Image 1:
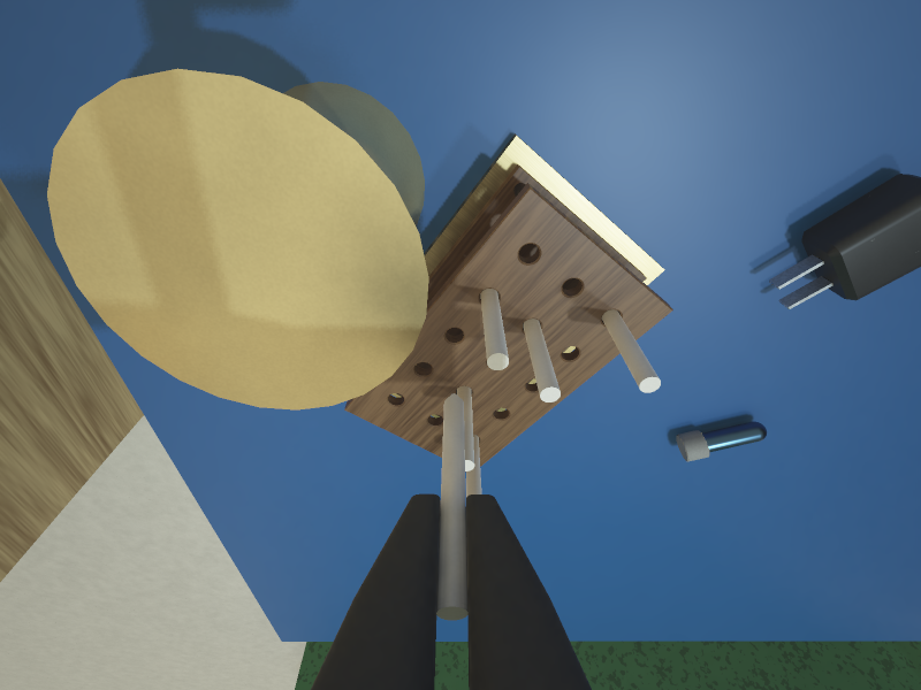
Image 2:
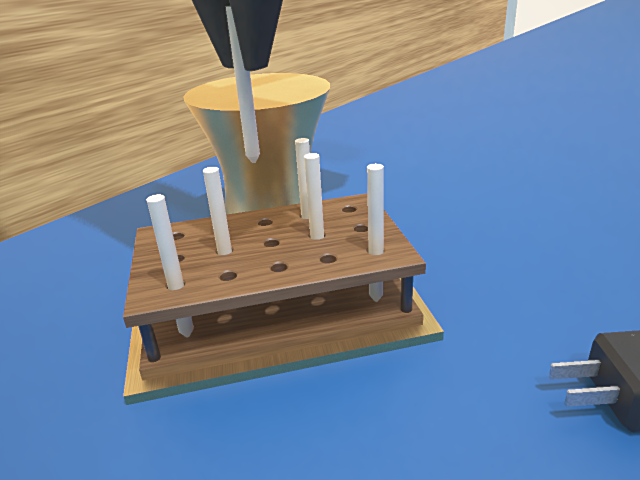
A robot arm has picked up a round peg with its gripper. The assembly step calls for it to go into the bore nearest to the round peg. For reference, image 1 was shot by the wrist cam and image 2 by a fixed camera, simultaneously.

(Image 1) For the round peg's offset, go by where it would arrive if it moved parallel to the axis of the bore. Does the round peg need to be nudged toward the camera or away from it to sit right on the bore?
Toward it
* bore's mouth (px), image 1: x=454, y=336
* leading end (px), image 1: x=454, y=395
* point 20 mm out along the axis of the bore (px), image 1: x=454, y=369
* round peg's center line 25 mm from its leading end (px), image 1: x=453, y=458
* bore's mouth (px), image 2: x=265, y=221
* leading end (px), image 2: x=253, y=162
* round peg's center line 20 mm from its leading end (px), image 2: x=248, y=117
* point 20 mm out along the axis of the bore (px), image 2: x=260, y=182
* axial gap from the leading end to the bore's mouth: 30 mm
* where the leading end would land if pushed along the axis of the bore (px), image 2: x=261, y=223
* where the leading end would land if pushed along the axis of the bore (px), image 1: x=454, y=341
